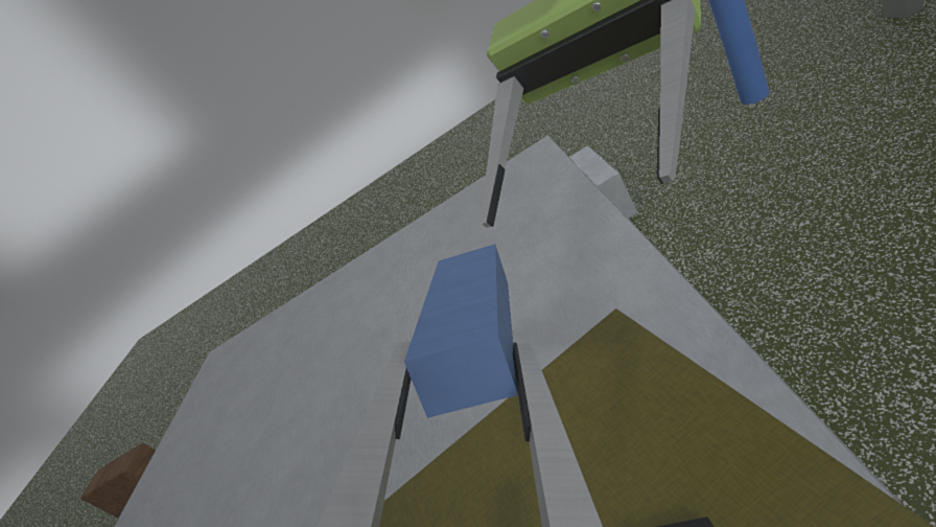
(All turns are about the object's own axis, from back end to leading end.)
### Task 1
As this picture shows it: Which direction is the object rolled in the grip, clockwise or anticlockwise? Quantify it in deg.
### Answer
19° anticlockwise
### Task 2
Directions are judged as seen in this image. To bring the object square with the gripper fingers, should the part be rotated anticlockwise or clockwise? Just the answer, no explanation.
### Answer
clockwise
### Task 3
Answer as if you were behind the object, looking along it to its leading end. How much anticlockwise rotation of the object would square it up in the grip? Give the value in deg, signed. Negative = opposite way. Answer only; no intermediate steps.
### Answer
-19
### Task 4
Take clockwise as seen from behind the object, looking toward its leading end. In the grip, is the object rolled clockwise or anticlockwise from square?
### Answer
anticlockwise
